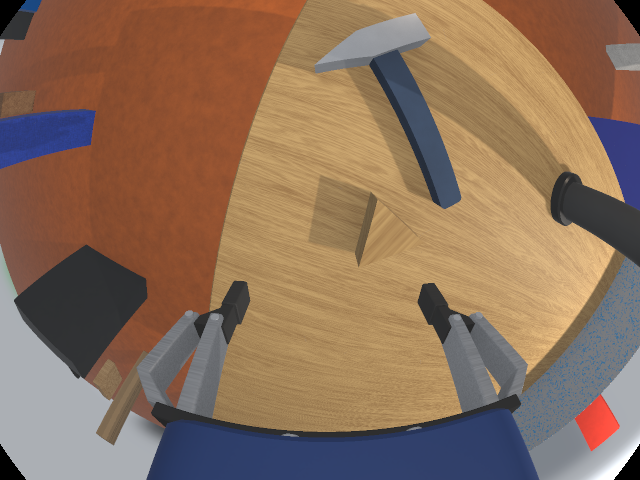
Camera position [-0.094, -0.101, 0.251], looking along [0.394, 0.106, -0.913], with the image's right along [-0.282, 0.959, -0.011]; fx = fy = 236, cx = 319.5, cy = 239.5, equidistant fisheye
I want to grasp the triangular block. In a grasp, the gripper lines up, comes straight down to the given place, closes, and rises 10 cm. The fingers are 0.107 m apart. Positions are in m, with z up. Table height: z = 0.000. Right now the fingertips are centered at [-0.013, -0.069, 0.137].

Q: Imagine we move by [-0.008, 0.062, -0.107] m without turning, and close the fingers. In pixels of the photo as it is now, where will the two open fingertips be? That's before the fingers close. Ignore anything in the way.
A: [338, 237] and [433, 239]

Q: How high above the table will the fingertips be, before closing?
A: 0.030 m

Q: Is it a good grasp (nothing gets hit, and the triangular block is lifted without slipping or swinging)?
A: Yes
